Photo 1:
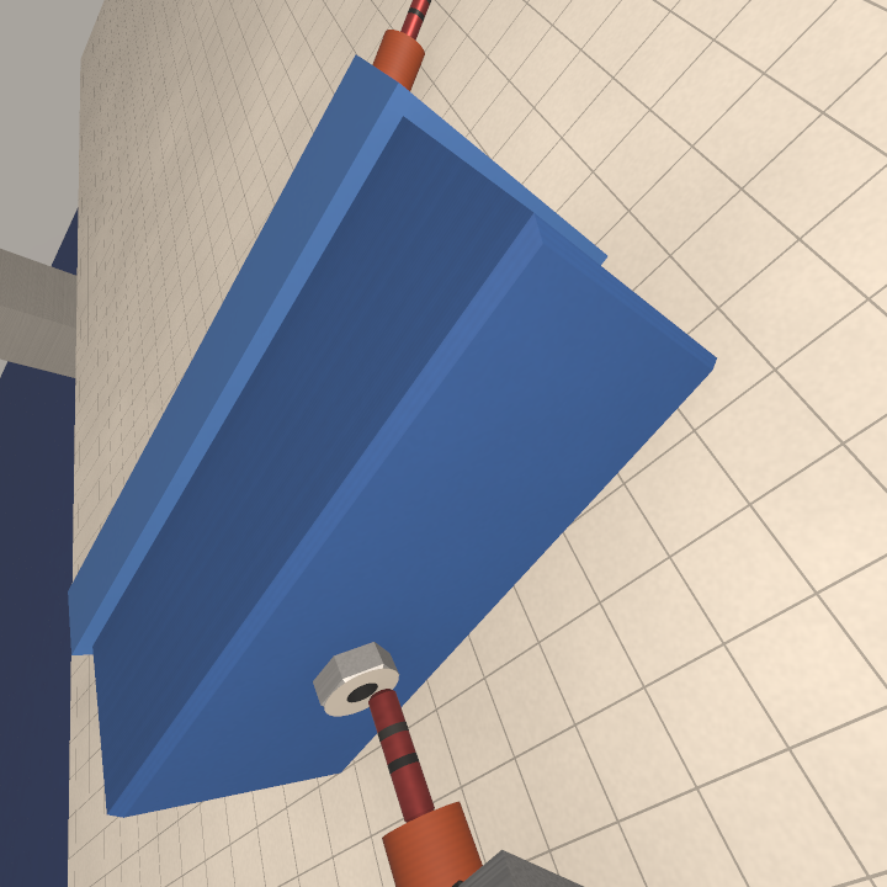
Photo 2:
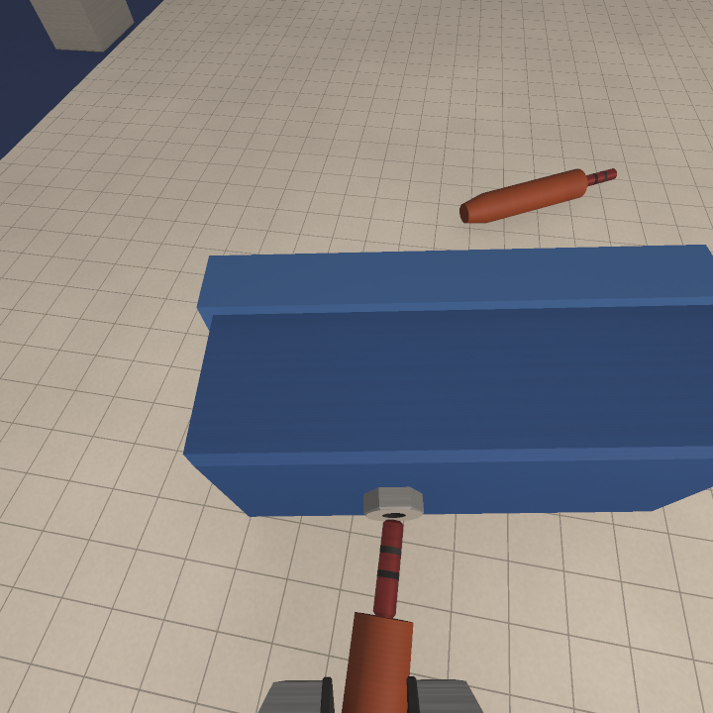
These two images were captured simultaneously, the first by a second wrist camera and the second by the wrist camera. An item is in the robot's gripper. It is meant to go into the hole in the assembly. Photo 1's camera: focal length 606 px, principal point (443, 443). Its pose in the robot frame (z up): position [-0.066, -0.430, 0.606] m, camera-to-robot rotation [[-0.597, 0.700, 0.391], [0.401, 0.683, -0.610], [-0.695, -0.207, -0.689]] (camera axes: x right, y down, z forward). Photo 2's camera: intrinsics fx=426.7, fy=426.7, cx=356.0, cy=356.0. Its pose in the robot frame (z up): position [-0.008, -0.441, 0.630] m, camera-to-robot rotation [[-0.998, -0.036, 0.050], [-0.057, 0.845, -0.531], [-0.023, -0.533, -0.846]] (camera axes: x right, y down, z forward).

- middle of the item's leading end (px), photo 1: (380, 693)
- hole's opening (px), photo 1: (362, 692)
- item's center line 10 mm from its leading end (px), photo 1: (408, 780)
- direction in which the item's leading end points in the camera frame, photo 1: [-0.37, -0.75, 0.54]
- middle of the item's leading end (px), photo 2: (393, 520)
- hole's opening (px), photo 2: (393, 515)
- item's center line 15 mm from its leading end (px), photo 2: (383, 624)
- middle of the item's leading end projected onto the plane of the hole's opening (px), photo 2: (393, 518)
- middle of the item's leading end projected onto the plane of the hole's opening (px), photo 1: (379, 690)

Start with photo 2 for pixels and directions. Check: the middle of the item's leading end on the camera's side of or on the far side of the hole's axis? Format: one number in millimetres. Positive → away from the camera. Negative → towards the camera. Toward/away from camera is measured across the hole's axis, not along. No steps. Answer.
+2.6

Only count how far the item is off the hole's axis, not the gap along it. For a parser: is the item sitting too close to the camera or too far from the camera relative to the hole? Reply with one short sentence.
It is too far from the camera.

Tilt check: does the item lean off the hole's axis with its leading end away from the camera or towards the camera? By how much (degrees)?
2 deg towards

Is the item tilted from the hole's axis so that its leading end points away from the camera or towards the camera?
towards

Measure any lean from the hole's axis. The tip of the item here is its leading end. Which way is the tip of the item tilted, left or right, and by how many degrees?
Right, 9 degrees

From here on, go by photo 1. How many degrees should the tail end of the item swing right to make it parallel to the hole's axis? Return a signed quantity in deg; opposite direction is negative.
+5
